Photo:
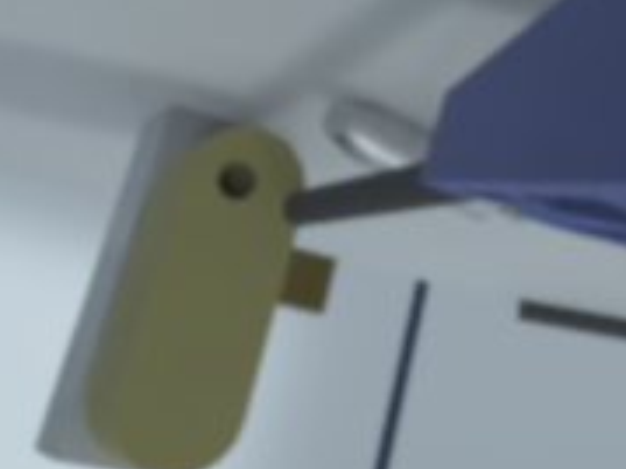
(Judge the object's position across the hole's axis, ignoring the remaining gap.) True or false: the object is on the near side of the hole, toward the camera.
False
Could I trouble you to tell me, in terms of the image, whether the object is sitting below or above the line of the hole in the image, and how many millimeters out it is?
Below, 8.1 mm
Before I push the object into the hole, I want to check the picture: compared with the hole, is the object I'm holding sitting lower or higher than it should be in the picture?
lower
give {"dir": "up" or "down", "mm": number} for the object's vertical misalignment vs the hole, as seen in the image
{"dir": "down", "mm": 8.1}
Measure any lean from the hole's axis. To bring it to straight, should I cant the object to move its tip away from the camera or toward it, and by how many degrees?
Tip toward the camera, 3°
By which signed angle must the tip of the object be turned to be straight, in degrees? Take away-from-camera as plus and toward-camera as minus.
-3°
